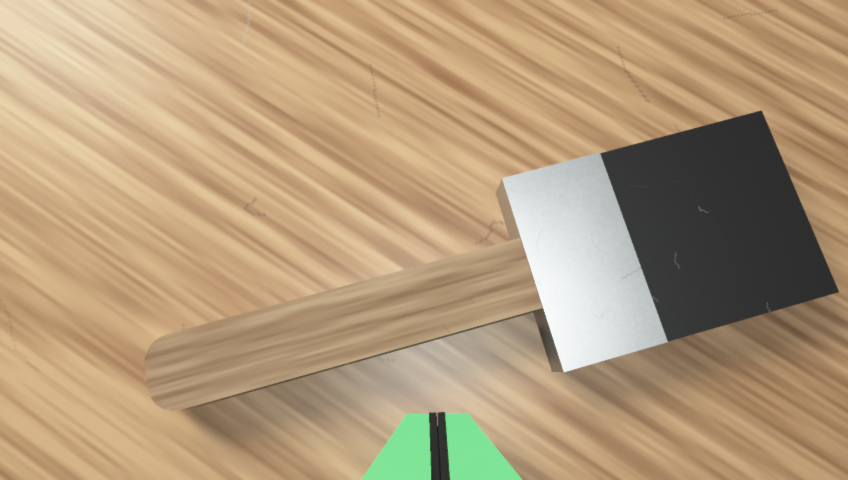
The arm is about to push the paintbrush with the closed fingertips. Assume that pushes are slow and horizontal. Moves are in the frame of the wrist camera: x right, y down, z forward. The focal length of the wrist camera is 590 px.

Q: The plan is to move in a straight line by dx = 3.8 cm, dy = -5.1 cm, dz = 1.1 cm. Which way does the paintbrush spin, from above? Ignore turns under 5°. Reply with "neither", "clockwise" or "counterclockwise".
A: neither
